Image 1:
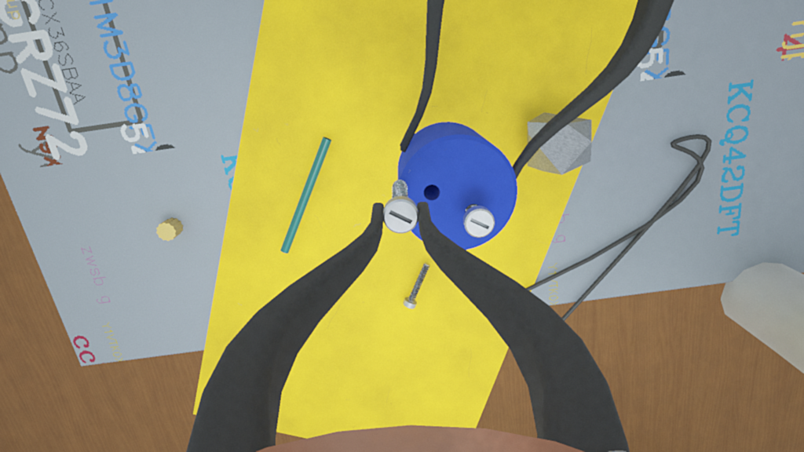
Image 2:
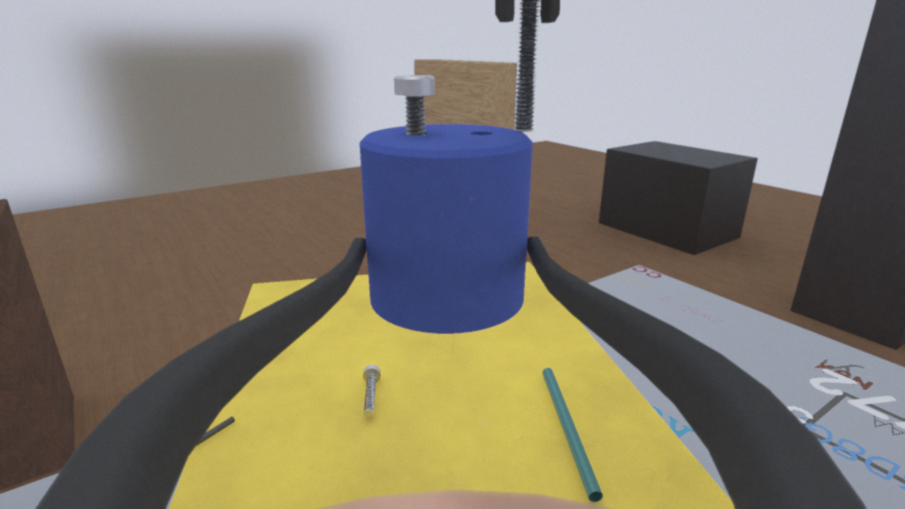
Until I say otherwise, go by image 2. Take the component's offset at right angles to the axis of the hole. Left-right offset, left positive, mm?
-12 mm

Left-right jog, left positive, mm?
12 mm

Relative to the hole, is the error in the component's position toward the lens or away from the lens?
Away from the lens

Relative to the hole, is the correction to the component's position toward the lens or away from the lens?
Toward the lens
